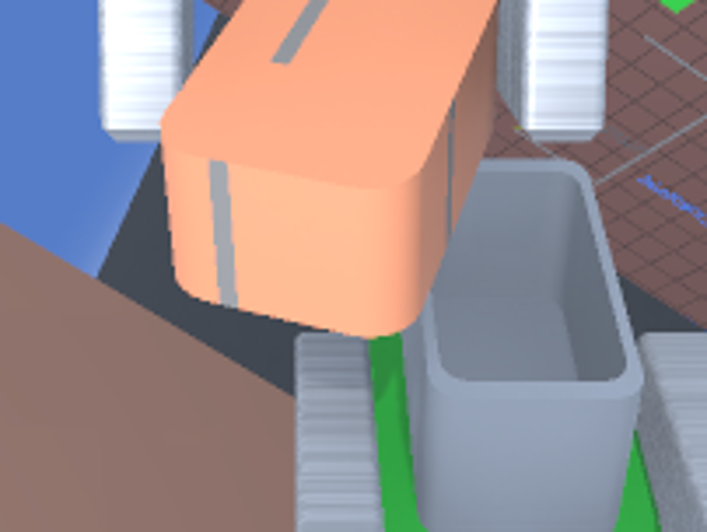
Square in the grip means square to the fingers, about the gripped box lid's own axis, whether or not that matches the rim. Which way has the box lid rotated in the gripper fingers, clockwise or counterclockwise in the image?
Clockwise
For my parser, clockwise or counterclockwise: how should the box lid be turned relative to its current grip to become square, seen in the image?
counterclockwise
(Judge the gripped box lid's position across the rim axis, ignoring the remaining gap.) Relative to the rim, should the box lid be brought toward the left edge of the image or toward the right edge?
It should be brought toward the right edge.
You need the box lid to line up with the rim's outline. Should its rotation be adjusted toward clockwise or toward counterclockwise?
It should be adjusted toward counterclockwise.
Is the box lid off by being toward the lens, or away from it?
Away from the lens, 2.0 mm.
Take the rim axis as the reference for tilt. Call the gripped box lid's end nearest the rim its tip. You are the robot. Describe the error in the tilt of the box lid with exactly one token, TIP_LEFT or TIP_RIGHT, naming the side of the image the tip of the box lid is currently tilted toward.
TIP_RIGHT
